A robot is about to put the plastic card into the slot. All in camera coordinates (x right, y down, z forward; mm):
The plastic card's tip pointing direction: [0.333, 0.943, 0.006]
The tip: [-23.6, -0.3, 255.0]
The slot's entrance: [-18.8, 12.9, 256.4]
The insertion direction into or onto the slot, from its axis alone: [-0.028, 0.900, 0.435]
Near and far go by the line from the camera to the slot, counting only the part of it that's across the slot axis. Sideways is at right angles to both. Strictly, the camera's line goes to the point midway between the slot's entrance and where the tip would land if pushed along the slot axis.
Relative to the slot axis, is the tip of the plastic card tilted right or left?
right

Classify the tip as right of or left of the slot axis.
left

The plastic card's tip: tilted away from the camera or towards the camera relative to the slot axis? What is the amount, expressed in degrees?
towards, 27 deg

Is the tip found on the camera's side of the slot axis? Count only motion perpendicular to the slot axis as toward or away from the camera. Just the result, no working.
no
